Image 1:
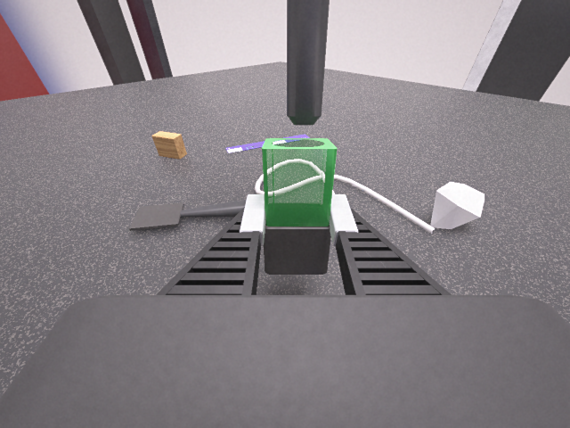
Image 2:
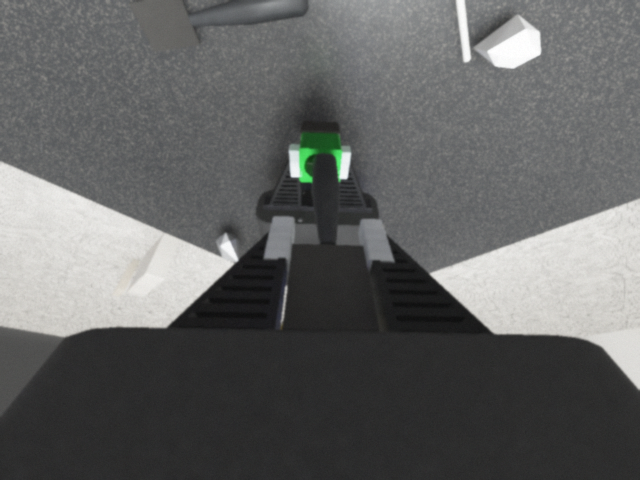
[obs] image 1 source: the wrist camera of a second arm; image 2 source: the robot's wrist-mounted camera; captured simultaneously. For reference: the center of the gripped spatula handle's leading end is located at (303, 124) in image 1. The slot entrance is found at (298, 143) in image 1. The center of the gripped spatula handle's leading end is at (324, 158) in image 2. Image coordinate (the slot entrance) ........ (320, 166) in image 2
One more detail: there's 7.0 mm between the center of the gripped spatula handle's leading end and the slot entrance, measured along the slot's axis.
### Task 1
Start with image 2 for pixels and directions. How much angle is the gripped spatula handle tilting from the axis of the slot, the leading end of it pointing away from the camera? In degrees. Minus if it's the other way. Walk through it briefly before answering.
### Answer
If it were straight, the gripped spatula handle would be seen about 22° from end-on
It's seen about 23° from end-on
Its tail end leans 23 - 22 = 1° farther from the camera, so its leading end points closer to the camera
=> -1

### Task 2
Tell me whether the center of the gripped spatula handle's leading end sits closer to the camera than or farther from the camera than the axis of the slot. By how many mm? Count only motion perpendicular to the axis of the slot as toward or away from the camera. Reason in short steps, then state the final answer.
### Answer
Image 2: leading end at (324, 158), slot at (320, 166)
Image 1: leading end at (303, 124), slot at (298, 143)
Let g be the gap along the axis, d the offset away from image 2's camera, and s the offset to the right in image 2
s ≈ 3.4 mm
In image 2 it looks -5.2 mm out along the axis: 0.4 g + 0.92 d - 0.02 s = -5.2
In image 1 it looks 8.4 mm out along the axis: 0.98 g - 0.17 d + 0.02 s = 8.4
Solving: g = 7.0 mm, d = -8.6 mm
=> closer, 8.6 mm

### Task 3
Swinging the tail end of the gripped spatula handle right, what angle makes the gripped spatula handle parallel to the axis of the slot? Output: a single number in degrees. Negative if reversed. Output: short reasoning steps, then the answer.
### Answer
Leading end at (324, 158)
50 mm back along its center line: (326, 196)
If it were straight, that would be at (326, 194)
The difference has a component of 0.1 px left
At about 1.84 px/mm, that's 0.1 / 1.84 = 0.1 mm
Its tail end leans asin(0.1 / 50) = 0° that way
=> 0
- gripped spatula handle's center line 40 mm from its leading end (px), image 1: (307, 14)
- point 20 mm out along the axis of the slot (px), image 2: (320, 178)
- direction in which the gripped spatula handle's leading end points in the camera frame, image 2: [0.00, -0.66, 0.76]
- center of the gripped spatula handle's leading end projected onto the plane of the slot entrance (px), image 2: (324, 154)
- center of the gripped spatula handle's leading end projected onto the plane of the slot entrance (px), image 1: (303, 139)

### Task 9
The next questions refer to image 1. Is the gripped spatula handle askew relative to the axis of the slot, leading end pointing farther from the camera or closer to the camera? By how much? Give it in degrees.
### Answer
farther, 1 deg
